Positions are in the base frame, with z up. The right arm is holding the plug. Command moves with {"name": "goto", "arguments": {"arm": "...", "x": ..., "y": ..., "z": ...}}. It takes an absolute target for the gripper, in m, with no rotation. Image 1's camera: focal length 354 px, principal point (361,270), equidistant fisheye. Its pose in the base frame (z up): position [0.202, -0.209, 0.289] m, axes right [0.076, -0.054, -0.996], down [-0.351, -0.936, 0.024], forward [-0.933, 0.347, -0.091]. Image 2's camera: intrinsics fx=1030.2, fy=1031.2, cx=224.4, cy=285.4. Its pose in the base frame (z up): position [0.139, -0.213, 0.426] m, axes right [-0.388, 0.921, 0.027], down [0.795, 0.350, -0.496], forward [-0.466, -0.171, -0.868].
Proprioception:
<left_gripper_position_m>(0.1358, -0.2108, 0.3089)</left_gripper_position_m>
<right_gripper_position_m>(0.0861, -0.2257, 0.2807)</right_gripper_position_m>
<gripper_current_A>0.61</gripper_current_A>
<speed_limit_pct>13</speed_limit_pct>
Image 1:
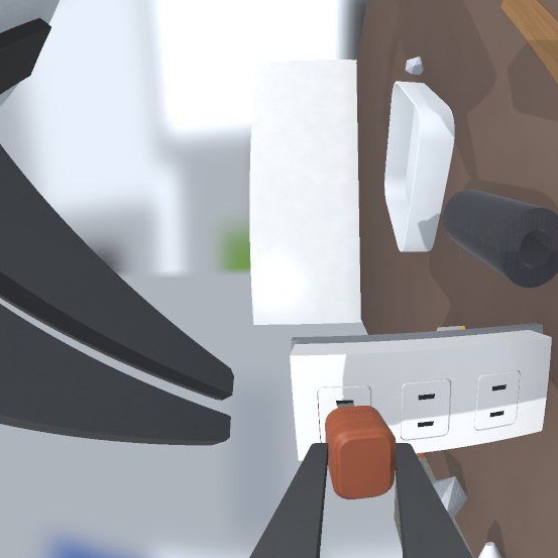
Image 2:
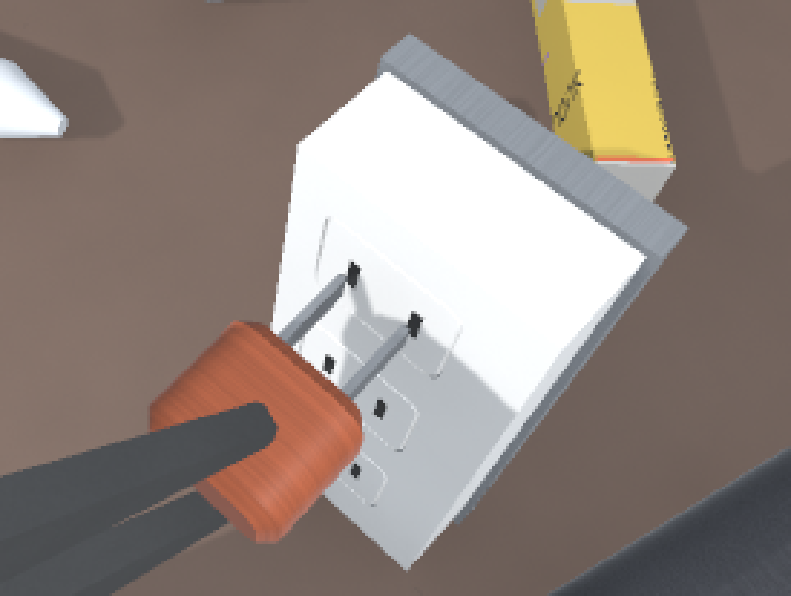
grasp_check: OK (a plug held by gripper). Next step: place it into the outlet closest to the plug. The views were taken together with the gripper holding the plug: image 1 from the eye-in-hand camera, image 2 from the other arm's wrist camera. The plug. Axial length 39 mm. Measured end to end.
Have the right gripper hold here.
{"name": "goto", "arguments": {"arm": "right", "x": 0.0861, "y": -0.2257, "z": 0.2807}}
